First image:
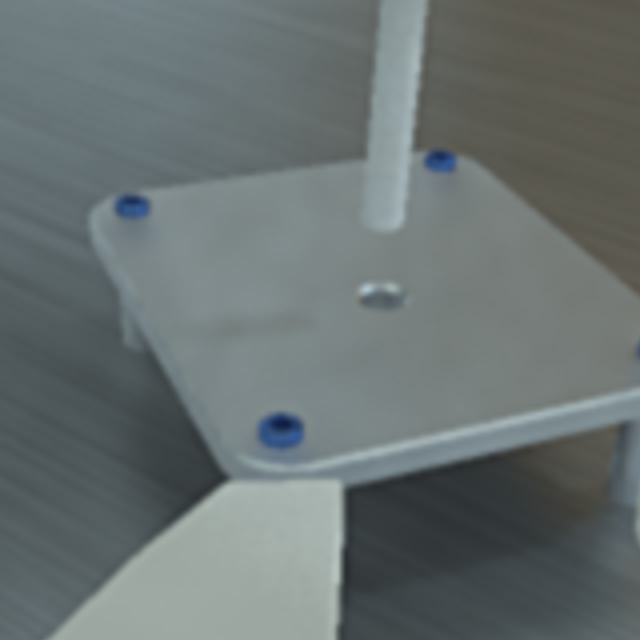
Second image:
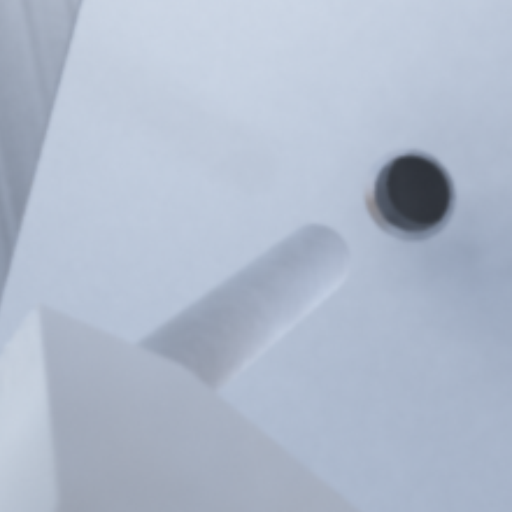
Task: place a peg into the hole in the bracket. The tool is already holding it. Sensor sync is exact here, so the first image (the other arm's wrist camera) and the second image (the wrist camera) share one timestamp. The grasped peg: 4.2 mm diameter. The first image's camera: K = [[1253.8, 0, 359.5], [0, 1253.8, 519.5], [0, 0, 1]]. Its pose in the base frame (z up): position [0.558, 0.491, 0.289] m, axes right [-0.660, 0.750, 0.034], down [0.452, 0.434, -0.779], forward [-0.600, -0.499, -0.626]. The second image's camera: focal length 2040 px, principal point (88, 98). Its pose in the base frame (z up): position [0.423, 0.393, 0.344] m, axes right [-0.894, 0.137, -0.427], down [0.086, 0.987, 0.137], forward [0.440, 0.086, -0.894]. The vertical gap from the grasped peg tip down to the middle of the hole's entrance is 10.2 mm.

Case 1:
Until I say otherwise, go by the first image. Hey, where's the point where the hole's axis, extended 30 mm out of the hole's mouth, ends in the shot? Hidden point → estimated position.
(397, 17)

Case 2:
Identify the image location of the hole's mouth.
(382, 296)

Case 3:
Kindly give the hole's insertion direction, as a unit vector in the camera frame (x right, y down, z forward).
[-0.03, 0.78, 0.63]

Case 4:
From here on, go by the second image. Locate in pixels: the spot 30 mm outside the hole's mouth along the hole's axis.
(236, 303)

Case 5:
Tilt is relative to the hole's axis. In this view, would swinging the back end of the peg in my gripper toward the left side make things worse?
No

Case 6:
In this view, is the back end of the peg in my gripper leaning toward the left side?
No

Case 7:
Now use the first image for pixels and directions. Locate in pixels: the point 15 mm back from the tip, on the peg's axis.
(396, 76)

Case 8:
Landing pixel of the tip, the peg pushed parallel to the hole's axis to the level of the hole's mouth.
(377, 311)

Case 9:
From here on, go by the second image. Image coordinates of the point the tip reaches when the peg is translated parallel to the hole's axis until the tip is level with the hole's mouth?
(369, 224)

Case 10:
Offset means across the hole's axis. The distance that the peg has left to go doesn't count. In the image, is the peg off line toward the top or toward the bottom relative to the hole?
Toward the bottom

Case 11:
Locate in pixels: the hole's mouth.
(409, 195)

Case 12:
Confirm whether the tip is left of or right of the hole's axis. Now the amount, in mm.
3 mm left

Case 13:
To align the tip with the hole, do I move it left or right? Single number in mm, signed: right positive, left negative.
+3

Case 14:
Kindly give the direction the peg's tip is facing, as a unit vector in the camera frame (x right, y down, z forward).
[0.36, -0.13, 0.93]

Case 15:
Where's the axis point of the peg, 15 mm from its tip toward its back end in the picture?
(244, 315)

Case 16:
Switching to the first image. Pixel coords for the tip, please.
(382, 224)

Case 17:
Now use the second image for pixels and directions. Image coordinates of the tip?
(316, 258)
